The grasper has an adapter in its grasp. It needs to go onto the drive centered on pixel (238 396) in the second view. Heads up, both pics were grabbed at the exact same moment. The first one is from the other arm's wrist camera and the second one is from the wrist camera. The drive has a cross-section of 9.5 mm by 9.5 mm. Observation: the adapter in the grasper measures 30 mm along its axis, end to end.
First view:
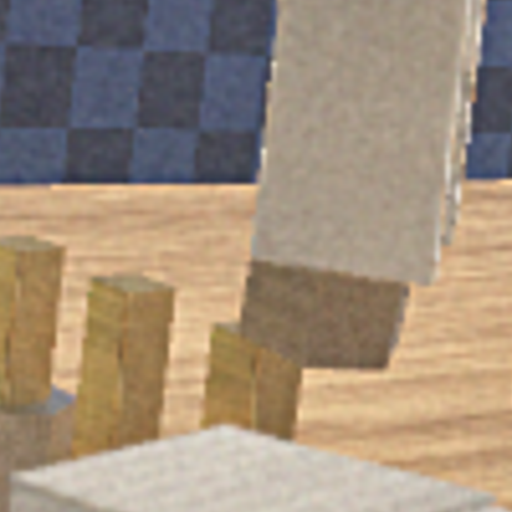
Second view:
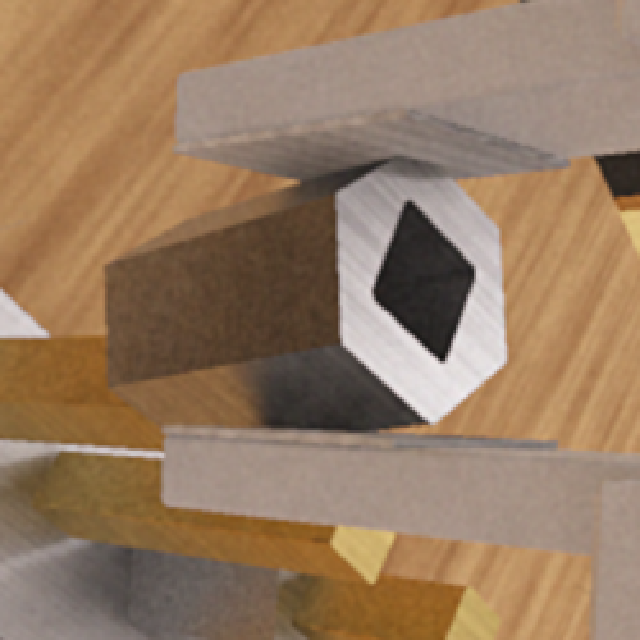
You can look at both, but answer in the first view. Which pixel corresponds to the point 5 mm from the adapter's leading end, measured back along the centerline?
(325,302)
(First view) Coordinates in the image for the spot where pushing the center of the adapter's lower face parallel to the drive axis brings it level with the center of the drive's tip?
(317,350)
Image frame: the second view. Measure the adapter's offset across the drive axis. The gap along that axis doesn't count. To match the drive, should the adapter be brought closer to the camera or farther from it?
Farther
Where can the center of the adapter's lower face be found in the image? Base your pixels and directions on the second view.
(187,335)
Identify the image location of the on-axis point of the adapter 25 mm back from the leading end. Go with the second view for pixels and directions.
(380,292)
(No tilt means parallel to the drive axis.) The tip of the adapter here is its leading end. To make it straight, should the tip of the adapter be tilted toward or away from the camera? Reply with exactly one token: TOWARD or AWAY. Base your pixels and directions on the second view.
TOWARD
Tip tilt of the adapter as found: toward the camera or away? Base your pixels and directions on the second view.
As found, the tip is tilted 4° away from the camera.
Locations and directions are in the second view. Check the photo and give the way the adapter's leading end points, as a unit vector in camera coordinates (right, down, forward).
[-0.68, 0.09, 0.73]
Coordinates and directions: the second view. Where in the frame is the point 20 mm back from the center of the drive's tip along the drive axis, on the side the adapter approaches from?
(395,402)
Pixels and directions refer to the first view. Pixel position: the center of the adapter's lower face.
(319,338)
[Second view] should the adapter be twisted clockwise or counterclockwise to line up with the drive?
clockwise
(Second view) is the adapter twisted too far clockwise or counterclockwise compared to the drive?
counterclockwise
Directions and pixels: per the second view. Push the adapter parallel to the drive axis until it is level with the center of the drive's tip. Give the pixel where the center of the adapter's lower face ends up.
(176,335)
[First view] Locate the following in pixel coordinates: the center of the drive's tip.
(259,329)
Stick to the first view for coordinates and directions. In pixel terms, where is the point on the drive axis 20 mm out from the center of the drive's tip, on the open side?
(276,183)
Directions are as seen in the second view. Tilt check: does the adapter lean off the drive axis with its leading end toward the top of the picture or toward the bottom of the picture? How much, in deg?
Down, 7°
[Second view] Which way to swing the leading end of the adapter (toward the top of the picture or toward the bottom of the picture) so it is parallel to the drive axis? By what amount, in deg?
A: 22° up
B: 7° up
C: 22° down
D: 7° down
B
